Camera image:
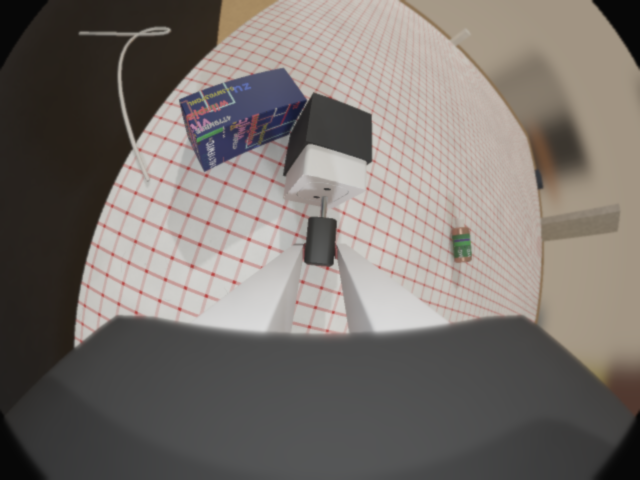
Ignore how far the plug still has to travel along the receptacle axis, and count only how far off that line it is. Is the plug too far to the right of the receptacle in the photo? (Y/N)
Y

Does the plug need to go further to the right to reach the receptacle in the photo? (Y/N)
N

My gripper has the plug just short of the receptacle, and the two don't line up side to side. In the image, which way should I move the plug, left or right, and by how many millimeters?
Left, 3 mm

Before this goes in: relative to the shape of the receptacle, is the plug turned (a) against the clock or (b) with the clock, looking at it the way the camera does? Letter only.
a

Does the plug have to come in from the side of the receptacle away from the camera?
Yes

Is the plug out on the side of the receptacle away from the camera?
Yes

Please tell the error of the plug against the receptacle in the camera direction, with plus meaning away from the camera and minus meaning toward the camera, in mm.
+5 mm
